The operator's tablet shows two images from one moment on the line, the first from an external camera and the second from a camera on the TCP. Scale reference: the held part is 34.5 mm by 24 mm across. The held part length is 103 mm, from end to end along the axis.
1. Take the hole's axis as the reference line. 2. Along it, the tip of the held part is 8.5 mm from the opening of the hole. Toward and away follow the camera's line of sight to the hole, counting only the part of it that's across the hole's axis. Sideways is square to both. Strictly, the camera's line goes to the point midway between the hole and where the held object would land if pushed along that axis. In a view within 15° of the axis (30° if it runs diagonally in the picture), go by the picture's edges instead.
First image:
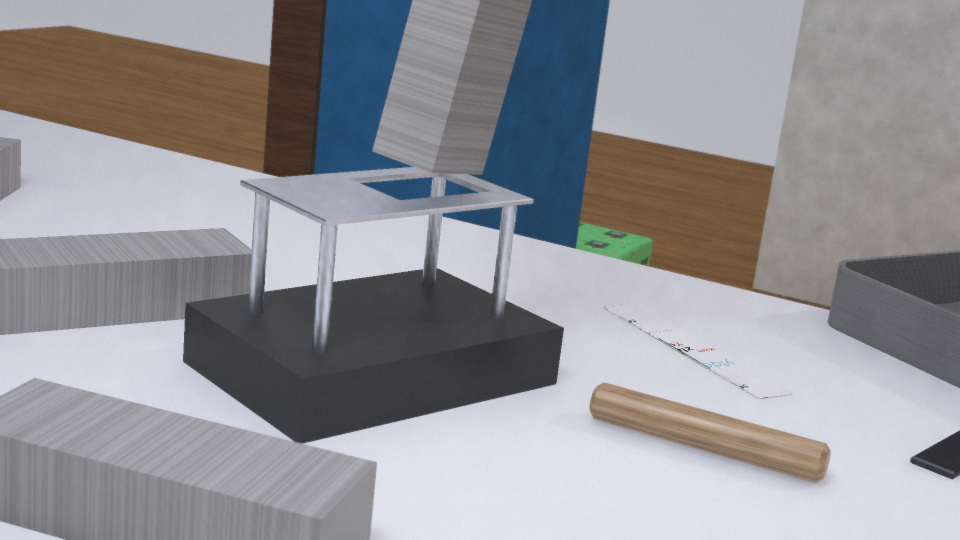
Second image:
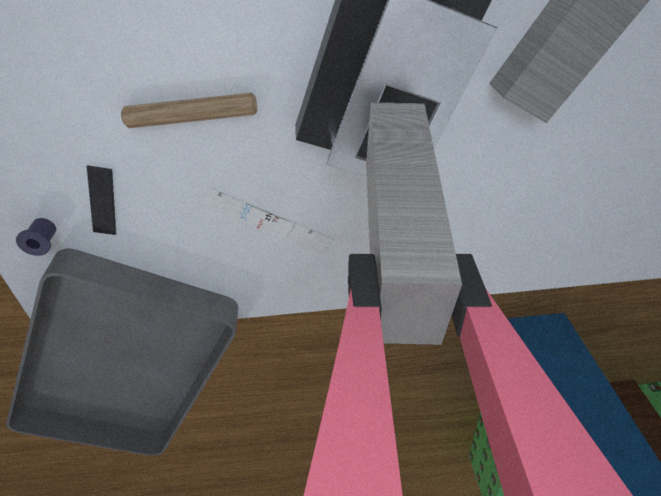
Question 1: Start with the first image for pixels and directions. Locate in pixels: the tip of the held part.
(428, 163)

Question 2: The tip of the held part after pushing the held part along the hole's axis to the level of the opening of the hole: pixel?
(426, 187)

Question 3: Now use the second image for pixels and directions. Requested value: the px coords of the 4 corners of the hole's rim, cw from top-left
(386, 85), (438, 103), (405, 170), (356, 156)

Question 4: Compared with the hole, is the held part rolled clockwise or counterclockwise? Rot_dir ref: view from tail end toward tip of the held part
Counterclockwise

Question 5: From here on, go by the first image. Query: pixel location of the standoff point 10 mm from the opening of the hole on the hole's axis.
(423, 156)

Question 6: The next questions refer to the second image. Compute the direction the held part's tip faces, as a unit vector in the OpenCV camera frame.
[0.03, -0.74, 0.68]

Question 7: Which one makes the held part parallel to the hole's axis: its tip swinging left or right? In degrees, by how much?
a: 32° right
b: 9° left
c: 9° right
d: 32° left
b

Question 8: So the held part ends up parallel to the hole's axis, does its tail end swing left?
No

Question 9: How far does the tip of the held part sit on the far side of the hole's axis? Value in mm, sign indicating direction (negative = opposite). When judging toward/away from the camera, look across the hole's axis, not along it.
-2.6

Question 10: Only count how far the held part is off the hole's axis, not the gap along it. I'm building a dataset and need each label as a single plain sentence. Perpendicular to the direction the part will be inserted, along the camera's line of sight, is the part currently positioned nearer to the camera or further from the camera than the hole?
It is positioned nearer to the camera.

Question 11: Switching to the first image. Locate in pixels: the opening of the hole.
(420, 184)

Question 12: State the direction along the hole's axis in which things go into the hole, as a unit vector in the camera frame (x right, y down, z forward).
[-0.11, 0.95, 0.29]

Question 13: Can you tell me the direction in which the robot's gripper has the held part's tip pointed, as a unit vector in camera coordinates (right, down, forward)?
[-0.27, 0.94, 0.21]

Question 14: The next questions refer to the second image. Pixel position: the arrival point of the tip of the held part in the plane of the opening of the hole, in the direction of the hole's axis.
(390, 128)

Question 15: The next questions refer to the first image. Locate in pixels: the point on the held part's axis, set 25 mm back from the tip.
(448, 91)

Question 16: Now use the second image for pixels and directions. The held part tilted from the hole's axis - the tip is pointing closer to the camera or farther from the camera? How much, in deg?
5° closer

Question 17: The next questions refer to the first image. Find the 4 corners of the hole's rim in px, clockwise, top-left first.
(352, 178), (438, 171), (488, 190), (400, 199)

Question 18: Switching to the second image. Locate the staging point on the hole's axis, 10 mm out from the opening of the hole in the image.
(400, 139)

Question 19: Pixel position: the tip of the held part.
(393, 135)

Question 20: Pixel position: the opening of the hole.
(396, 130)
